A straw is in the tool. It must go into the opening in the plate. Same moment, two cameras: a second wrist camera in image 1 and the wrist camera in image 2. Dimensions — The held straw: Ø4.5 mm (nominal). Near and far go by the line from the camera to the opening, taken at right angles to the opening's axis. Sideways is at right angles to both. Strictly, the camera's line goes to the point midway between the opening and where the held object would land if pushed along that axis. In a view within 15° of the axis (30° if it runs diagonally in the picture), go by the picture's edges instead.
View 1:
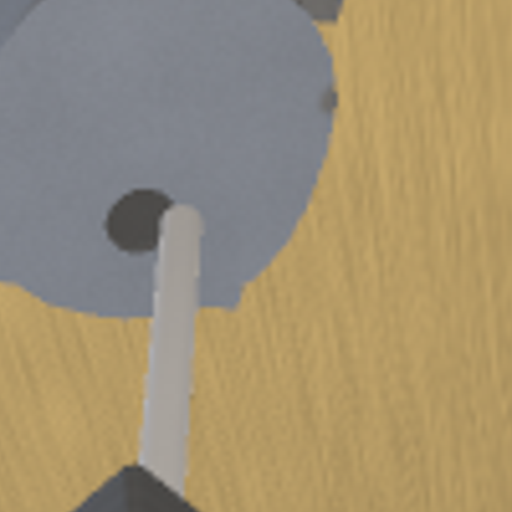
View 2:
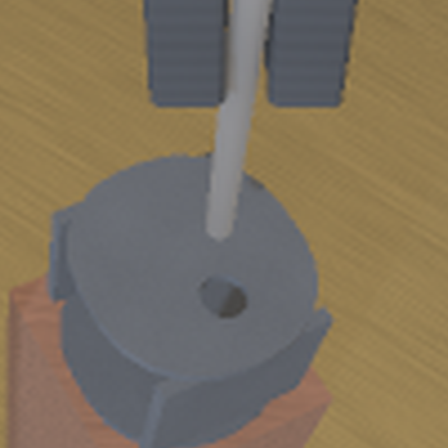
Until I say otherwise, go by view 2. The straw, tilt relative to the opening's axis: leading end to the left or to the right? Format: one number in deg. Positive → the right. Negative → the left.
+3
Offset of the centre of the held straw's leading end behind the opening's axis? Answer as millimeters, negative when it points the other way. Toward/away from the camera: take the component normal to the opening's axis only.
+5.2
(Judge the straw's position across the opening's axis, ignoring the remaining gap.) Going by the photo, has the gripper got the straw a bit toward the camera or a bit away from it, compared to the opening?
A bit away from the camera, 5.2 mm.
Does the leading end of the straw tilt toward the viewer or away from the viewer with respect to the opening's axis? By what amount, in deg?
14° away
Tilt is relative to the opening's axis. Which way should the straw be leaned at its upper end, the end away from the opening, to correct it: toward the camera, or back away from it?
Back away from it
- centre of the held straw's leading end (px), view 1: (181, 222)
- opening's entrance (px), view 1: (141, 221)
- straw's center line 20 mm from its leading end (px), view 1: (172, 336)
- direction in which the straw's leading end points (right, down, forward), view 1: [0.10, -0.74, 0.67]
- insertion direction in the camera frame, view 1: [-0.14, -0.67, 0.73]
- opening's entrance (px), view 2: (224, 296)
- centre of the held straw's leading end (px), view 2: (219, 226)
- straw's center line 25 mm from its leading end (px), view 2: (227, 165)
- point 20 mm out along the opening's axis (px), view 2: (246, 232)
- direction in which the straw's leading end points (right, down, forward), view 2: [-0.04, 0.25, 0.97]
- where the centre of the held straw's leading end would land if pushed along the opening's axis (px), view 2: (207, 264)
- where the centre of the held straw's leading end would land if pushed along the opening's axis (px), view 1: (161, 170)
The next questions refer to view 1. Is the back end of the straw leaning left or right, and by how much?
Left, 15°
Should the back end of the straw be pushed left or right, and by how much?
Right, 15°
